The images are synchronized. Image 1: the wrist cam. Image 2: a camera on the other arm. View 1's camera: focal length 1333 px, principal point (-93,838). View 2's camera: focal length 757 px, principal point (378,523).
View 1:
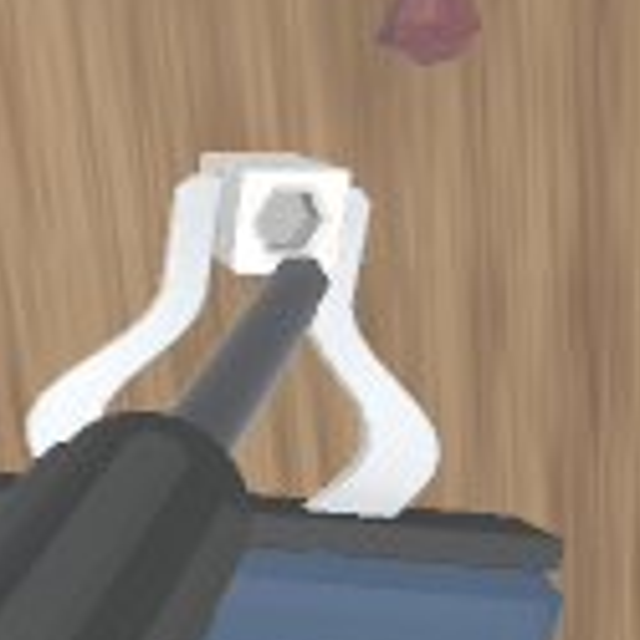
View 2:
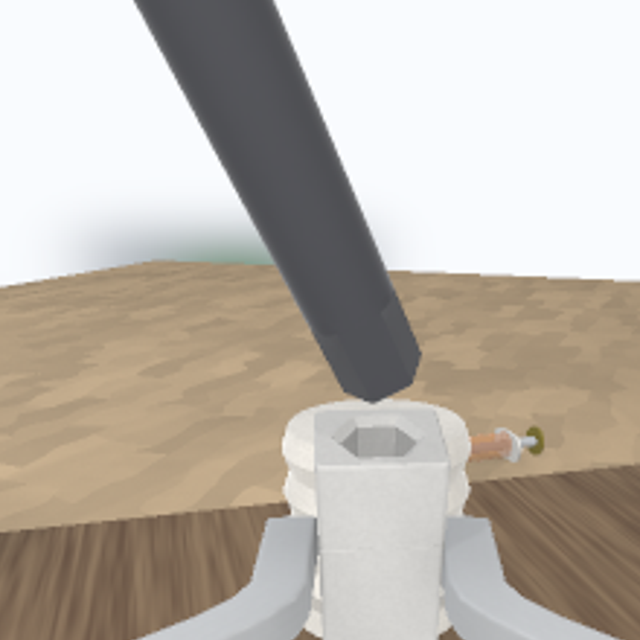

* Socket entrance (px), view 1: (291,222)
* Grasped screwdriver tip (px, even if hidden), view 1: (299,284)
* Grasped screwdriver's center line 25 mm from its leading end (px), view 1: (259,343)
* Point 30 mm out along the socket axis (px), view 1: (336,246)
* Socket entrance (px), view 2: (379,435)
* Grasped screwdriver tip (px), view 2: (384,377)
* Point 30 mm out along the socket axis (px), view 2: (381,183)
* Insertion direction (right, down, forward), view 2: [-0.01, 0.81, 0.59]
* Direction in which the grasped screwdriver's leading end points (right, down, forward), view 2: [0.36, 0.61, 0.71]
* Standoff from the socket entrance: 1.15 cm
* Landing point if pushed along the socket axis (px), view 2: (383,465)
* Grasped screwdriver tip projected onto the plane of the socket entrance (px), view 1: (284,273)
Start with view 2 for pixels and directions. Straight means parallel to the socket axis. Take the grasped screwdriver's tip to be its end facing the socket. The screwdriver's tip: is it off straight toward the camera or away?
Away, by 13.5°.
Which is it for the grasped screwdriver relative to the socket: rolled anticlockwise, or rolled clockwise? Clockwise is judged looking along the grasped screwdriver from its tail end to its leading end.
Anticlockwise
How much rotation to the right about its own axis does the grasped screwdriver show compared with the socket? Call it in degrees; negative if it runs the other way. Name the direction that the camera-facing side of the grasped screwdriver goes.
8.3
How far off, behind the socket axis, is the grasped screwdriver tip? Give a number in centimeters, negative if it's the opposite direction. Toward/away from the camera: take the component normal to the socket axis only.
-0.74
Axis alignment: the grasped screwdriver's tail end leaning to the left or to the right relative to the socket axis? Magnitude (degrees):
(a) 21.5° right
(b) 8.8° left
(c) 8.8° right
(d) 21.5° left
d
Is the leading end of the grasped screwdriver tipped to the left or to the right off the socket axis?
Right
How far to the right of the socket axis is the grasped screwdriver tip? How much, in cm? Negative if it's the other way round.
0.05
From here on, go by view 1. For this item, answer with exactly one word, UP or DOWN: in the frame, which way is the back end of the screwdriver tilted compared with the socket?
DOWN
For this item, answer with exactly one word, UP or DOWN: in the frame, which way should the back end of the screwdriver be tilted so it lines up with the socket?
UP
